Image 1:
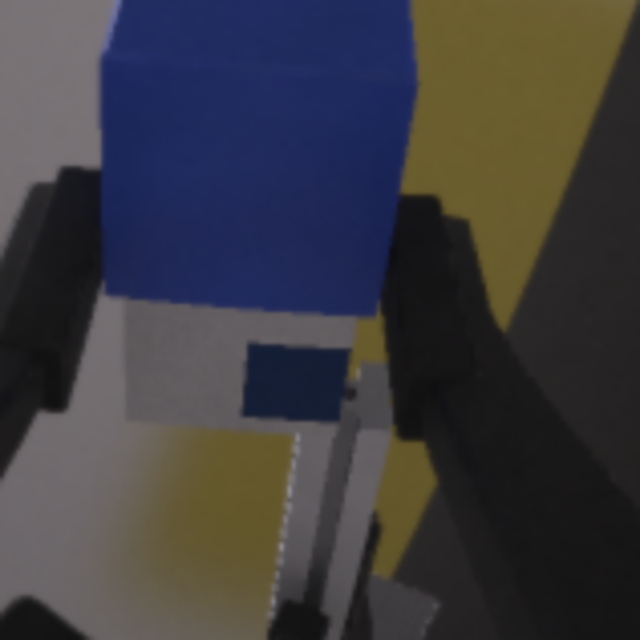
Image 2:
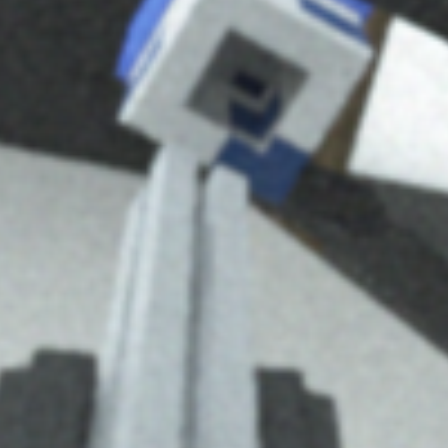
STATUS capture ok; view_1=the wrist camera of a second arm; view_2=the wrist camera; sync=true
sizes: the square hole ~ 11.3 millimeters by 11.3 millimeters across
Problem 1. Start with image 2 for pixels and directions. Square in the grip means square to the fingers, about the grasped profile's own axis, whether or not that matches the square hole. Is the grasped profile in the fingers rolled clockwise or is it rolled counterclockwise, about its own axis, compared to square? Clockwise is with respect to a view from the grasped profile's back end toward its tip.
clockwise
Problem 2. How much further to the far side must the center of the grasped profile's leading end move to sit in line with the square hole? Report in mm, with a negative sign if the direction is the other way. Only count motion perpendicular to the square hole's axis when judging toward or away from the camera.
-11.1
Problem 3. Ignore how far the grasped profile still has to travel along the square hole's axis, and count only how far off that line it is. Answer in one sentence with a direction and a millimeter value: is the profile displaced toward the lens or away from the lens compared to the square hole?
It is displaced 11.1 mm away from the lens.
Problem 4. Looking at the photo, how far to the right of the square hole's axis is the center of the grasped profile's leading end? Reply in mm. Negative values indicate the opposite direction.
-6.6
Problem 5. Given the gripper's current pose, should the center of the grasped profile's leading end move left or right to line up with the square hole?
right
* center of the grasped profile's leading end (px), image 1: [348, 393]
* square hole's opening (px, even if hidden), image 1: [236, 354]
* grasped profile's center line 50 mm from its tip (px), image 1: [309, 595]
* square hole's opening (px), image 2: [246, 89]
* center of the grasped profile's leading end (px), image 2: [187, 196]
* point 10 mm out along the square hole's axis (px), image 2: [247, 115]
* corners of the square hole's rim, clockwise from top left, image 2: [229, 25], [312, 72], [263, 151], [180, 106]
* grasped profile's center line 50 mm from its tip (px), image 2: [170, 417]
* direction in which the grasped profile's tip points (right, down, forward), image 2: [0.00, -0.22, 0.98]
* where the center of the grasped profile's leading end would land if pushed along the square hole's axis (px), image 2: [188, 177]
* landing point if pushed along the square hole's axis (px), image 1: [354, 359]
